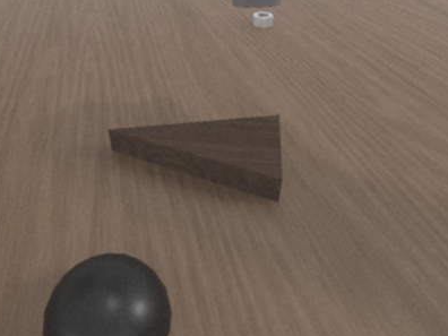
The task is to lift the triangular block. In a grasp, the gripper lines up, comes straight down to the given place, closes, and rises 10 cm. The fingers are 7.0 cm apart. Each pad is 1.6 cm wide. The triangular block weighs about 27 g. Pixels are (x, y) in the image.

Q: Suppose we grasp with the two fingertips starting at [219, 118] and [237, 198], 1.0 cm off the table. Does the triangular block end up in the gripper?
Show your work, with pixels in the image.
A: Way in: clear.
The fingers overlap it by 0.6 cm from their tips.
Width at the pads: 4.3 cm
Once gripped, the pads press on it about 15° from head-on.
Weight: about 27 g
Center of mass: [219, 149], 0.4 cm horizontally from the middle of where it's gripped
The pads can hold that.
Answer: Yes.
